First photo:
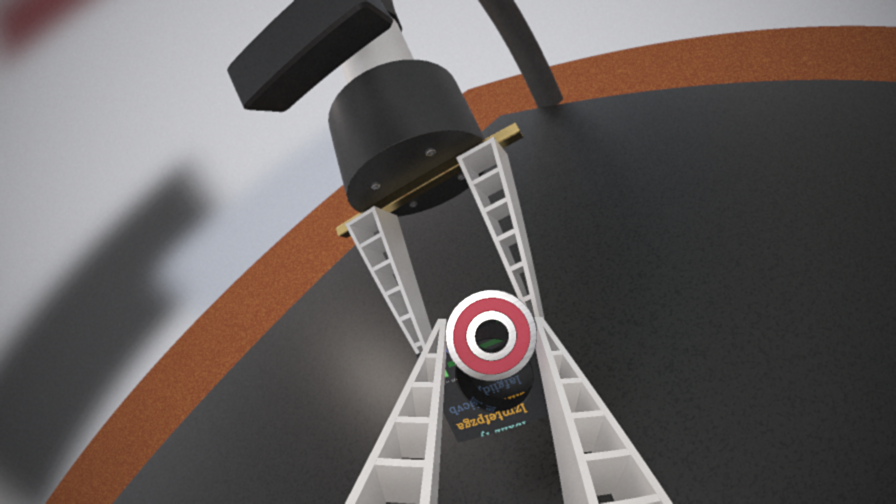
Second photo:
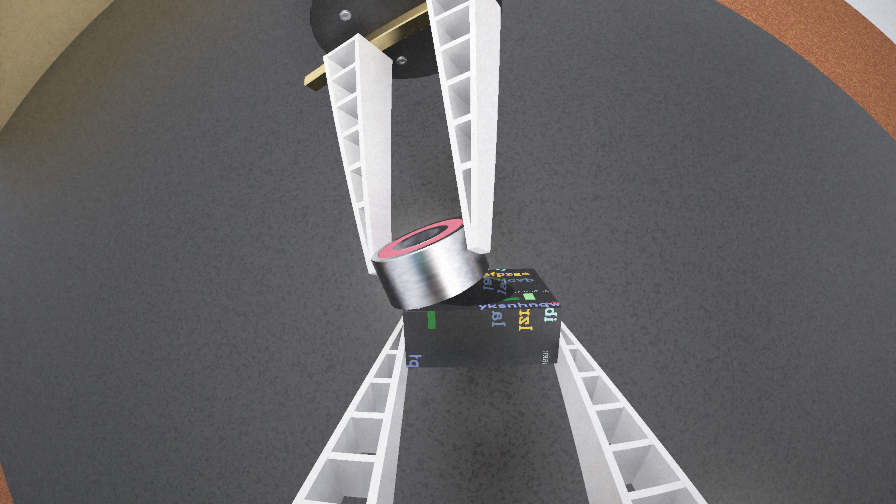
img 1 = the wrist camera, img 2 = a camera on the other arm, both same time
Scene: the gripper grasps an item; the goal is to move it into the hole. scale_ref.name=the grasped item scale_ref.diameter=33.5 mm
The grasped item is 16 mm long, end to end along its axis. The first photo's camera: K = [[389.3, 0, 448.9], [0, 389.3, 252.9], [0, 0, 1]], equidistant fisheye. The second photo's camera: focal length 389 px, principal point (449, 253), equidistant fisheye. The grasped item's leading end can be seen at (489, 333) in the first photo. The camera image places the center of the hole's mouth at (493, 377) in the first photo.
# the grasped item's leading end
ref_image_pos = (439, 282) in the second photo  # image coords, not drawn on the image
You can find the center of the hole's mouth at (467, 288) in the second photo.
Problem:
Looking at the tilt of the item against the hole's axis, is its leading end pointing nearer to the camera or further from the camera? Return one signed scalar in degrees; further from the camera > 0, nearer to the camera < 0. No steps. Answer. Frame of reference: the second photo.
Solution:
2.5

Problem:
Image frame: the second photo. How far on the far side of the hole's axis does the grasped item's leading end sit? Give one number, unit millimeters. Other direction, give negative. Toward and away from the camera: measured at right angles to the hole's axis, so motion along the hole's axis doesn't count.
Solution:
-20

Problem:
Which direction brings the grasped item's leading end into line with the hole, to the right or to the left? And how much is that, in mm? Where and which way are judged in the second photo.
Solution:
10 mm right

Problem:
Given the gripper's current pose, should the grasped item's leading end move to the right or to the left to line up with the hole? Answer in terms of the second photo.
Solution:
right
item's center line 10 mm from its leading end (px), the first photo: (490, 335)
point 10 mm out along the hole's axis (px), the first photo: (487, 385)
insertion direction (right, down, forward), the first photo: [0.34, -0.04, 0.94]
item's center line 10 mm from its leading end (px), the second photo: (427, 253)
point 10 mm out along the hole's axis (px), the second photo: (467, 262)
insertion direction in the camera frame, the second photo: [0.02, 0.97, 0.23]
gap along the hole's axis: 9 mm
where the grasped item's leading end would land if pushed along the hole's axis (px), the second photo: (439, 308)
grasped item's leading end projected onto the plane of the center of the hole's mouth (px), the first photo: (494, 328)

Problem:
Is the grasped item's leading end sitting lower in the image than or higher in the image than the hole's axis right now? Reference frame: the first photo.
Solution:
higher

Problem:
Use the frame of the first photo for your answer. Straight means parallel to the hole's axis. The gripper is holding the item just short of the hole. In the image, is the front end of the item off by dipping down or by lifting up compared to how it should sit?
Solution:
down

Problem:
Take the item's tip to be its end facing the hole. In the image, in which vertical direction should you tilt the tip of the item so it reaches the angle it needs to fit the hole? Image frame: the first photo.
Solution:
Up
